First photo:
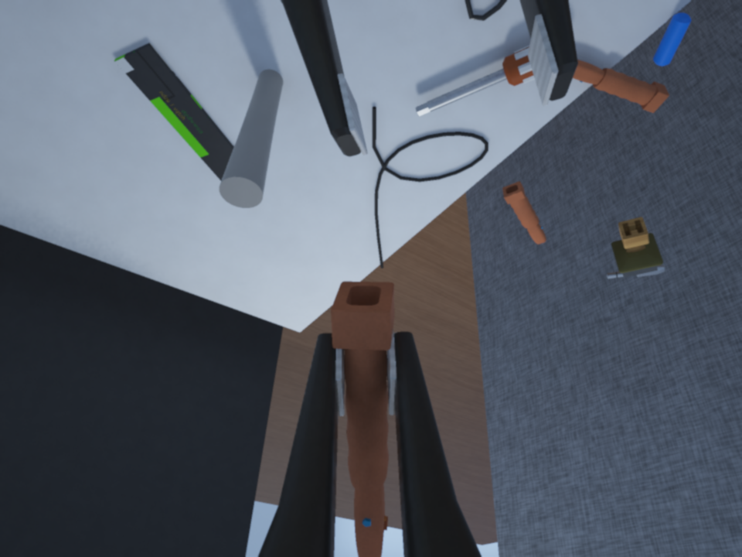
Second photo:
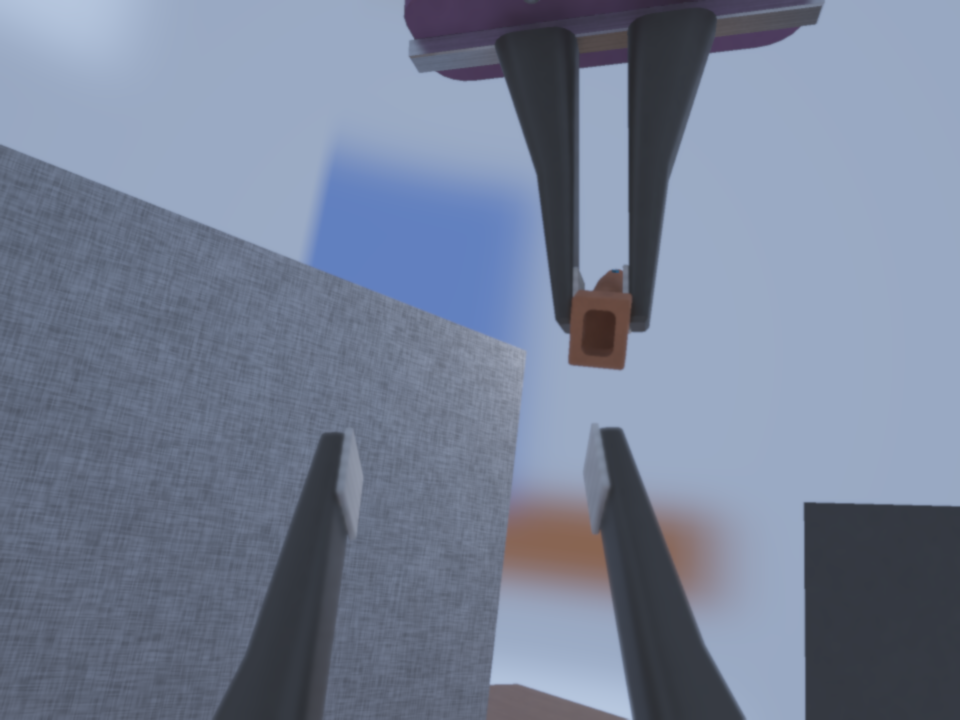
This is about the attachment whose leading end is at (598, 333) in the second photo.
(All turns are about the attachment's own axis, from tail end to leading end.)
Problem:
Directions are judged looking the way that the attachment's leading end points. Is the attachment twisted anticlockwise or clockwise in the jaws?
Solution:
anticlockwise
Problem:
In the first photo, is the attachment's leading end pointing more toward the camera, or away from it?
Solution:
toward
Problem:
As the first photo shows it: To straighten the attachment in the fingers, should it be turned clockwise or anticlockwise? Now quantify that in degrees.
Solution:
6.6° anticlockwise
